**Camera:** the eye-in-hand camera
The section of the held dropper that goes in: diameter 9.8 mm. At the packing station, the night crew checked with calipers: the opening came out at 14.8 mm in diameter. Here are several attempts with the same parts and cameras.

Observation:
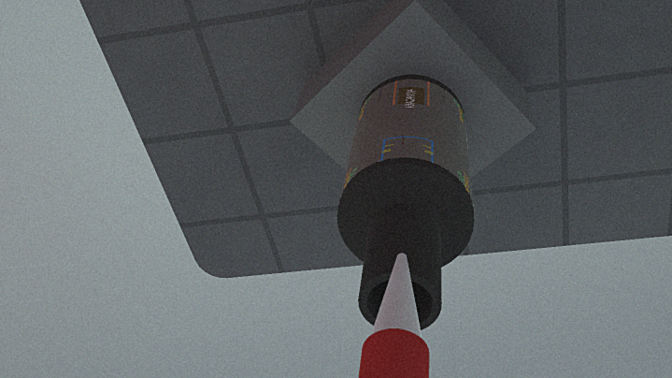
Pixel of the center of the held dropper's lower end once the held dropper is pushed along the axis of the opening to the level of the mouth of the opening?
(402, 252)
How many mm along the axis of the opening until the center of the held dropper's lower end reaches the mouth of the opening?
1 mm

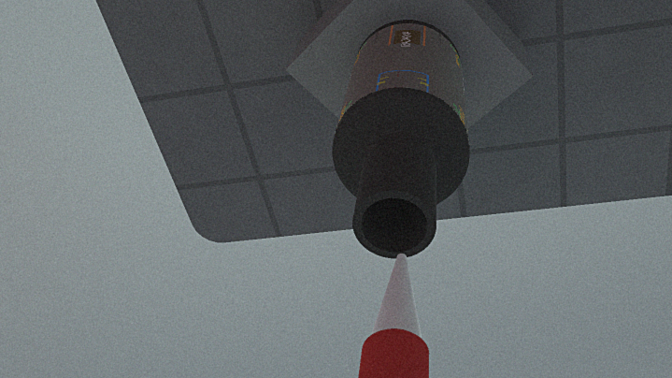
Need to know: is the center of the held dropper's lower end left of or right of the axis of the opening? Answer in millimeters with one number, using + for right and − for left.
2
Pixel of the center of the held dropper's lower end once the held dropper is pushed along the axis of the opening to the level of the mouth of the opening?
(403, 227)
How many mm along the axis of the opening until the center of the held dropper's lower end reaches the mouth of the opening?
11 mm

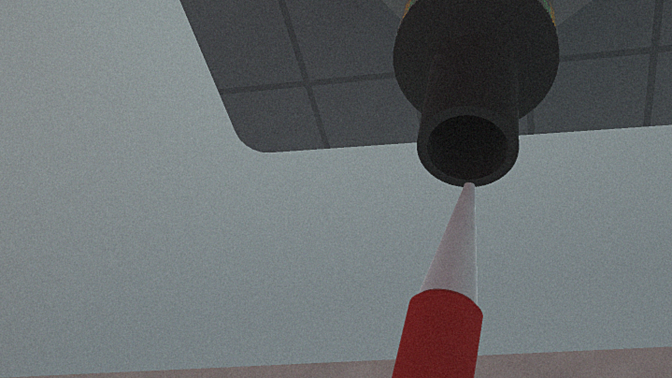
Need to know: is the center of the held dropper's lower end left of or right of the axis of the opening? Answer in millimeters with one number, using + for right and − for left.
1
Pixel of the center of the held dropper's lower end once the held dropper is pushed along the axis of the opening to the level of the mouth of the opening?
(471, 166)
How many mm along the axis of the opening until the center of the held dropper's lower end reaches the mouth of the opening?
6 mm

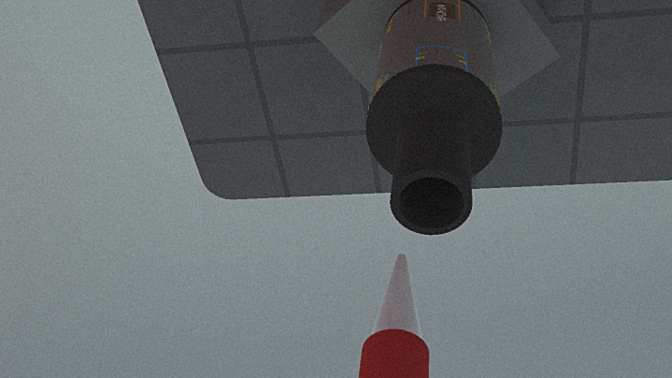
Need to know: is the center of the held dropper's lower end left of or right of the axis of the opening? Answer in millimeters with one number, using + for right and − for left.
-6
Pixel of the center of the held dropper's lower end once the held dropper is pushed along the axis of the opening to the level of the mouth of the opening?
(405, 208)
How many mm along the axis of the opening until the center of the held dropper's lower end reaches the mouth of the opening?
17 mm

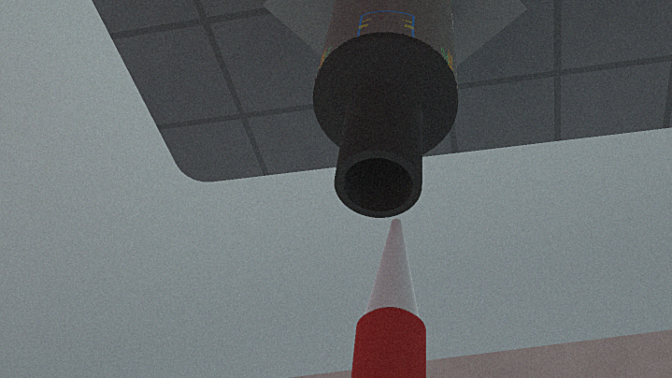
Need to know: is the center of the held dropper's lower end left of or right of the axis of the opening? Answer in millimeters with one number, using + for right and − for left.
4
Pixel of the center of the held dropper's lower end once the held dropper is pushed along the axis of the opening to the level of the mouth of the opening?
(398, 186)
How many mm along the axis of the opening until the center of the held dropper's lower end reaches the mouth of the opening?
11 mm

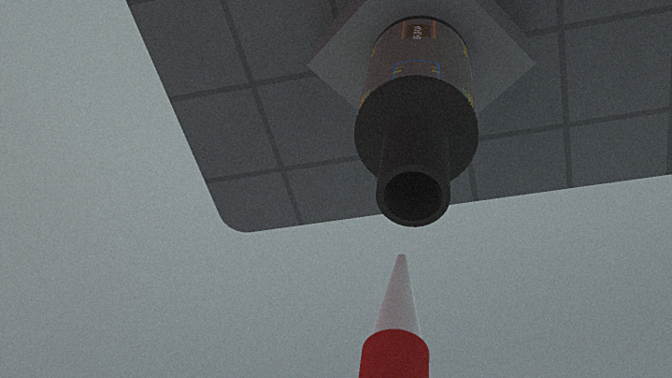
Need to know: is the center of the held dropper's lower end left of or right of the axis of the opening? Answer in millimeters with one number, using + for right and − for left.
-2
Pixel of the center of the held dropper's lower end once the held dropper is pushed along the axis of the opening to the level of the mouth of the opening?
(406, 183)
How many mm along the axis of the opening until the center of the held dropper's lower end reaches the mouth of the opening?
29 mm

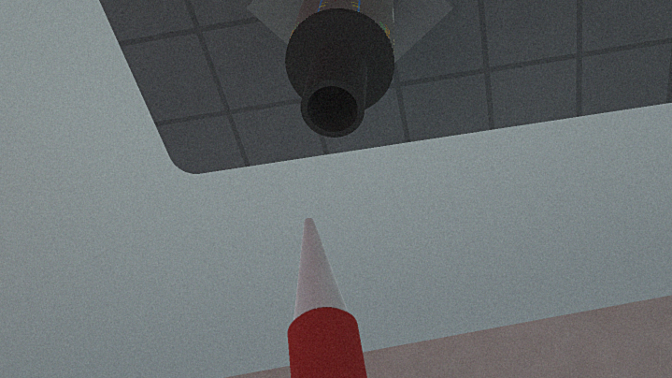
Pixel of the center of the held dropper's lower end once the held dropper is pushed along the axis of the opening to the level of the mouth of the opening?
(334, 77)
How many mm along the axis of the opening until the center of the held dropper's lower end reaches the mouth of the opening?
66 mm

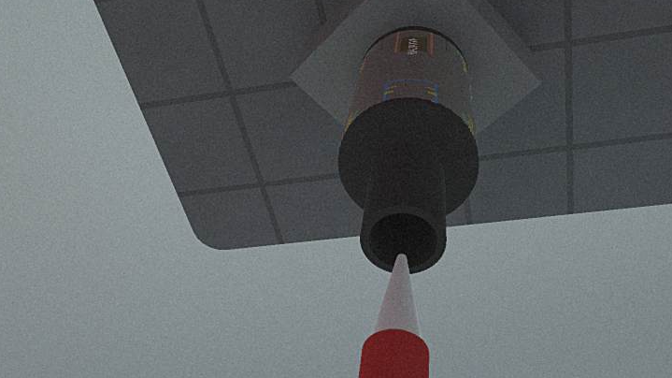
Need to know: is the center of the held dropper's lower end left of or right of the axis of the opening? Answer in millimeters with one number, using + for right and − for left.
0
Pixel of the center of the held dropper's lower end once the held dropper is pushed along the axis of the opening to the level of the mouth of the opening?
(402, 241)
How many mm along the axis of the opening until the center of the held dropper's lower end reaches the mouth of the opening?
6 mm
